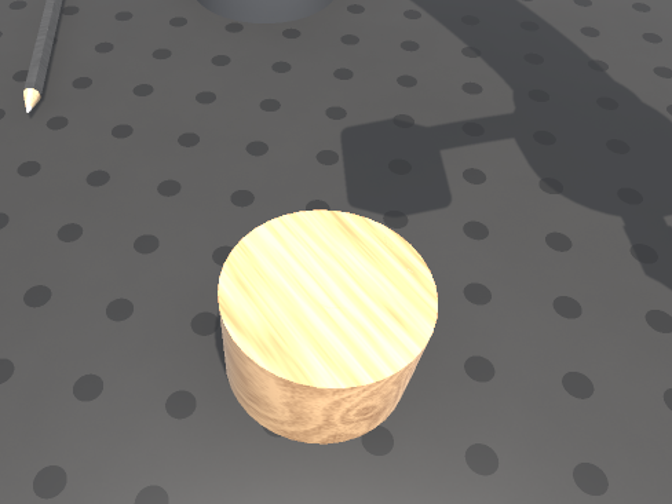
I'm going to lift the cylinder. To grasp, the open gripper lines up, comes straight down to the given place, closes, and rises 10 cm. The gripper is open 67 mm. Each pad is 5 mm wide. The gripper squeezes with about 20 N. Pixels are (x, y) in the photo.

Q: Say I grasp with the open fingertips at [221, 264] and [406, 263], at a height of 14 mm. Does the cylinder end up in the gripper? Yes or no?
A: No
